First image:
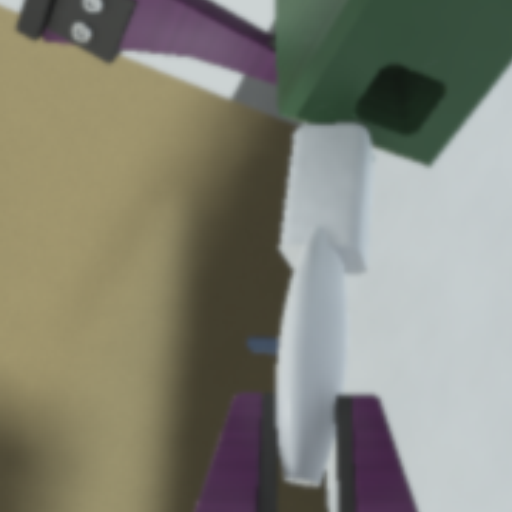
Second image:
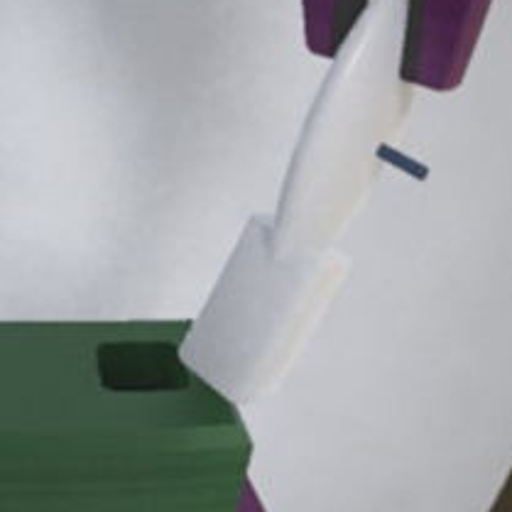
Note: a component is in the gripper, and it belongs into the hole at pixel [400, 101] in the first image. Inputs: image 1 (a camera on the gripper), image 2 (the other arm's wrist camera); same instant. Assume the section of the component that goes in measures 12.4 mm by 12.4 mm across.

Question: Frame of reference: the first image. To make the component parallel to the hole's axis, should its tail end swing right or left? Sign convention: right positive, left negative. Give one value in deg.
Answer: +12
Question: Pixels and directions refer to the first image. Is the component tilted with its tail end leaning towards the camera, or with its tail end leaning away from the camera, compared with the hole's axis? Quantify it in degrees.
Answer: 17 degrees away
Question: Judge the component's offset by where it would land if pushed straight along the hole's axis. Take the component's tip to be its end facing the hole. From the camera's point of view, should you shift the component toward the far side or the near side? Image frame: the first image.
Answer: The near side
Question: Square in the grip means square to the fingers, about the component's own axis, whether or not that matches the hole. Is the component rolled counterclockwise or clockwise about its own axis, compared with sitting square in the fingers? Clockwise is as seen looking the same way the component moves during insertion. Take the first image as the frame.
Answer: Counterclockwise
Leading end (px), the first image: (336, 142)
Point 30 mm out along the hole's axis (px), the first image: (432, 234)
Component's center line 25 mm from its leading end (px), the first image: (322, 281)
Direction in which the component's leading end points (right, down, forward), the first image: [0.09, -0.83, 0.55]
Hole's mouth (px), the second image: (142, 364)
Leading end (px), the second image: (226, 373)
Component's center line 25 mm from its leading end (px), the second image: (316, 212)
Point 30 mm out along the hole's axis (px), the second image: (159, 164)
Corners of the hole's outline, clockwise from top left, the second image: (94, 341), (176, 339), (194, 388), (102, 391)
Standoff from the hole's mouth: 0.0027 m
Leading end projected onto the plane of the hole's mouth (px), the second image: (223, 389)
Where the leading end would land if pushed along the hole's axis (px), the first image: (334, 132)
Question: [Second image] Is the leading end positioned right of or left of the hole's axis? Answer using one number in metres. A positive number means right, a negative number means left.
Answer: +0.0121
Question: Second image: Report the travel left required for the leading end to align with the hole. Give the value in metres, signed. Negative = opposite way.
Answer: +0.0121
